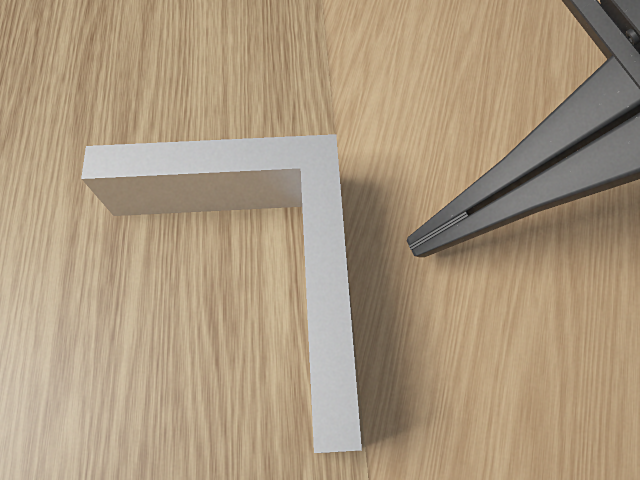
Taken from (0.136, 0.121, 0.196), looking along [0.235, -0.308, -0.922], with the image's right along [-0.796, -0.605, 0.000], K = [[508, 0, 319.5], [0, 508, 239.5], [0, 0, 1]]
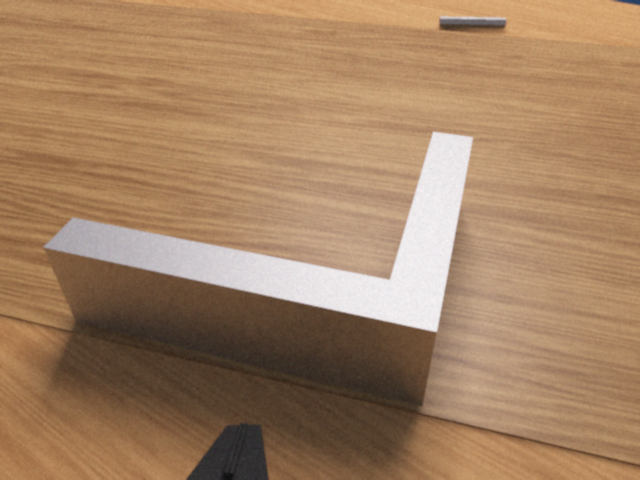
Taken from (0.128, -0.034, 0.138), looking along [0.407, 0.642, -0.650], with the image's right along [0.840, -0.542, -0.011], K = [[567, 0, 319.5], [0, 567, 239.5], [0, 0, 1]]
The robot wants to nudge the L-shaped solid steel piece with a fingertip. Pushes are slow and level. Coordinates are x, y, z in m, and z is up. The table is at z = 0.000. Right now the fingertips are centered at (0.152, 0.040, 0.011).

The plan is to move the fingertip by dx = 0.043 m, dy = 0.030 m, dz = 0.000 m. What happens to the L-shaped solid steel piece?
It slides along with almost no turn.

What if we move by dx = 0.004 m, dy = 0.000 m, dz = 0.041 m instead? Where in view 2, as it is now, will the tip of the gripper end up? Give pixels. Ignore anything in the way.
(244, 318)

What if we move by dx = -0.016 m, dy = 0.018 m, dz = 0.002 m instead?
(154, 412)

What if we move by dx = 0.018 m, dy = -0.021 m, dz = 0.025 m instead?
(358, 406)
